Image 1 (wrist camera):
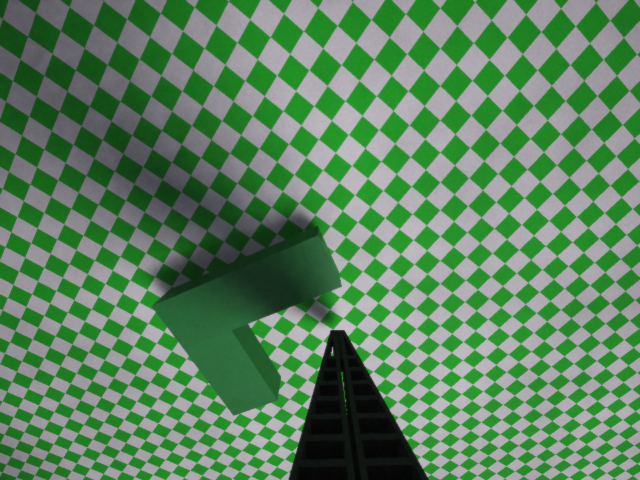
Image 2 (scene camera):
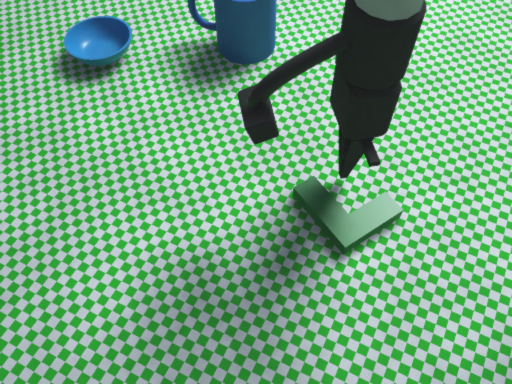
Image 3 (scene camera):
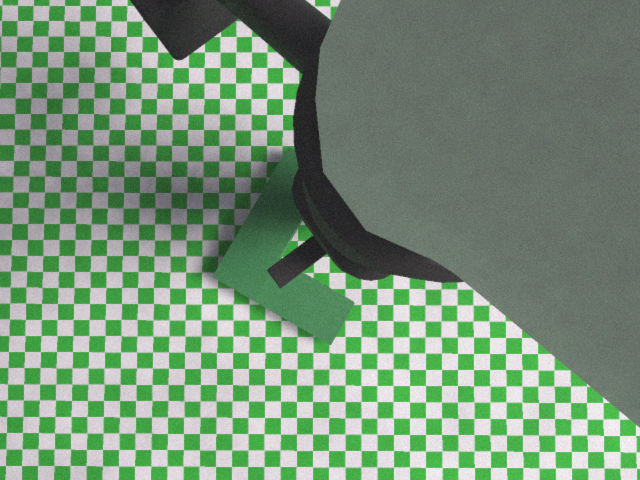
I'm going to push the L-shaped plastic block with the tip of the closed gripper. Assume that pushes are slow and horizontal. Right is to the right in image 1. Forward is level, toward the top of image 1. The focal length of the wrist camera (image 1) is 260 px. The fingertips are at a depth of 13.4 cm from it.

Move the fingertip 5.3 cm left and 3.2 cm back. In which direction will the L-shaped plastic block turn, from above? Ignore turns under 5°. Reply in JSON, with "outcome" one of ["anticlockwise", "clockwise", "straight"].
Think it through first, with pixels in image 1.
The push goes from (337, 335) to (240, 385).
In image 1, it goes mostly left.
The center of mass is at (244, 318).
The push's line passes below the center of mass.
Pushing left, below the center of mass, turns it clockwise.
Answer: {"outcome": "clockwise"}
